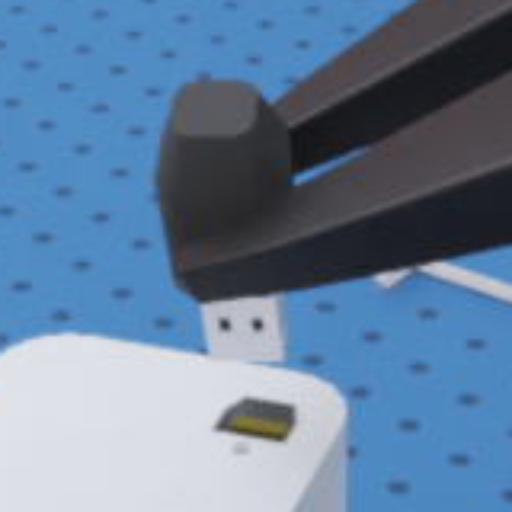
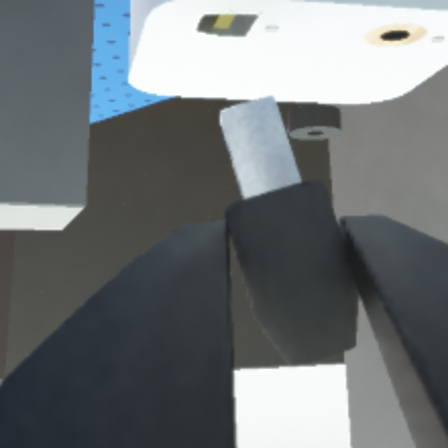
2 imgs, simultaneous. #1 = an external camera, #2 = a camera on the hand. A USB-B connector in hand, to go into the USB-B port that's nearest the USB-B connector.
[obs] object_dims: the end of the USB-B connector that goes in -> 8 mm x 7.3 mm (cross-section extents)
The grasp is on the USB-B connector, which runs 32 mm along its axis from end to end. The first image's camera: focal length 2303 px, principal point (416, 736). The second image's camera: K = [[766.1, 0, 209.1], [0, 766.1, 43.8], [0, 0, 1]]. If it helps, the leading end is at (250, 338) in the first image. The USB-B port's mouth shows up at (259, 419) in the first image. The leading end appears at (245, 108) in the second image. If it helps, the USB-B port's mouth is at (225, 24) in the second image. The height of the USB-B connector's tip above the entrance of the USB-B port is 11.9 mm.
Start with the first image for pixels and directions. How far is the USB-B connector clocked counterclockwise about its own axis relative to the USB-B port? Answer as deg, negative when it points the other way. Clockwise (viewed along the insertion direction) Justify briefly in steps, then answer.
Across its leading end, its midline runs from (214, 338) to (286, 338)
Matched to the USB-B port, that would run from (216, 332) to (284, 344)
So it's rolled about 13° counterclockwise
Answer: 13
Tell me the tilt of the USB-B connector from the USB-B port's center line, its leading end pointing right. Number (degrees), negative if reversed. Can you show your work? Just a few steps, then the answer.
Leading end at (250, 338)
30 mm back along its center line: (216, 122)
If it were straight, that would be at (243, 79)
The difference has a component of 27.6 px left
At about 10.0 px/mm, that's 27.6 / 10.0 = 2.8 mm
Its rear end leans asin(2.8 / 30) = 5° that way, so its leading end points right
Answer: 5
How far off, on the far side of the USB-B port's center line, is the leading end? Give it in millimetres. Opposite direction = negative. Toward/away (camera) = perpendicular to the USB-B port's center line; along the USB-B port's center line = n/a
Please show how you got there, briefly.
The first image: leading end at (250, 338), USB-B port at (259, 419)
The second image: leading end at (245, 108), USB-B port at (225, 24)
Let g be the gap along the axis, d the offset away from the first image's camera, and s the offset to the right in the first image
s ≈ -0.8 mm
In the first image it looks 8.8 mm out along the axis: 0.84 g + 0.54 d = 8.8
In the second image it looks 2.4 mm across the axis (right is positive): -0.99 d - 0.12 s = 2.4
Solving: g = 12.0 mm, d = -2.3 mm
Answer: -2.3
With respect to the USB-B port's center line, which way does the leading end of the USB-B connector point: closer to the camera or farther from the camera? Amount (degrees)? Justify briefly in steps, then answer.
If it were straight, the USB-B connector would be seen about 59° from end-on
It's seen about 45° from end-on
Its rear end leans 59 - 45 = 14° closer to the camera, so its leading end points farther from the camera
Answer: 14° farther
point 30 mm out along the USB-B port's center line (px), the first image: (253, 177)
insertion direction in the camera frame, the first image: [-0.02, 0.76, 0.65]
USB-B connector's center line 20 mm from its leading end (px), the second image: (291, 257)
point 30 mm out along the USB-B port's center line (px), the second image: (230, 247)
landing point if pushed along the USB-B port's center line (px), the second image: (242, 25)
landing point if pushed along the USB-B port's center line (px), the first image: (252, 430)
